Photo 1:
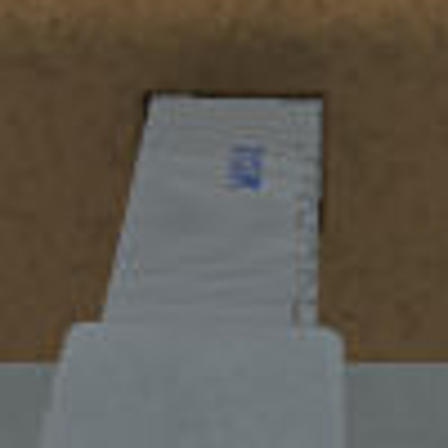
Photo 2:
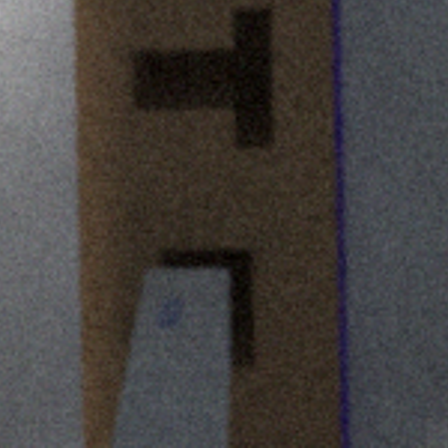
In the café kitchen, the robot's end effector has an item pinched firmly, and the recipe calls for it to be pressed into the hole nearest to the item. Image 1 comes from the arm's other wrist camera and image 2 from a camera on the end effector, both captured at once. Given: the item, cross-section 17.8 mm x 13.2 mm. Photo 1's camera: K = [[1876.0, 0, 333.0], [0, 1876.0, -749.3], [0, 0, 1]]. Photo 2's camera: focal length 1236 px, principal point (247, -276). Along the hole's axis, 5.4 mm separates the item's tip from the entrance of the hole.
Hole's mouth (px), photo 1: (232, 164)
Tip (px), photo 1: (235, 160)
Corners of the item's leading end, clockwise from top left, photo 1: (152, 95), (321, 99), (318, 226), (149, 221)
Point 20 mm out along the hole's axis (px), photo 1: (220, 264)
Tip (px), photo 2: (187, 323)
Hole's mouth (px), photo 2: (207, 311)
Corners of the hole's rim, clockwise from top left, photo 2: (161, 252), (252, 250), (254, 369), (163, 371)
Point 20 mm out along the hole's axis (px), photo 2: (203, 375)
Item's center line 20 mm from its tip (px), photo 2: (180, 391)
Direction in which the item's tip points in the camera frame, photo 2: [0.01, 0.00, 1.00]
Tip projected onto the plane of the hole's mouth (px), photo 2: (189, 307)
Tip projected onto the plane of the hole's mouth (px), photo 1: (238, 136)
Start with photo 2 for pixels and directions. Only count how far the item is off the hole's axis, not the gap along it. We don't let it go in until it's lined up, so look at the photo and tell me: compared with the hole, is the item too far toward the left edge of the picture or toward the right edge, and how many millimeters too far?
Toward the left edge, 3.1 mm
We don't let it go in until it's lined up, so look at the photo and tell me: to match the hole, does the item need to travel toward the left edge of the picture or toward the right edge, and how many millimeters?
Toward the right edge, 3.1 mm
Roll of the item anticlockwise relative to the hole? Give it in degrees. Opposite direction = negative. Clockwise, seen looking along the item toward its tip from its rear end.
-1
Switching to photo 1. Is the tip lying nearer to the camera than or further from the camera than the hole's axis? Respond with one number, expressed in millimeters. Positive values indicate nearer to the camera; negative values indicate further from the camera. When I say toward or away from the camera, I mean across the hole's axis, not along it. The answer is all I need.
3.1
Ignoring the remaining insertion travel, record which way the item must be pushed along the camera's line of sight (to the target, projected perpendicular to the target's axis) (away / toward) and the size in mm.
Away, 3.1 mm
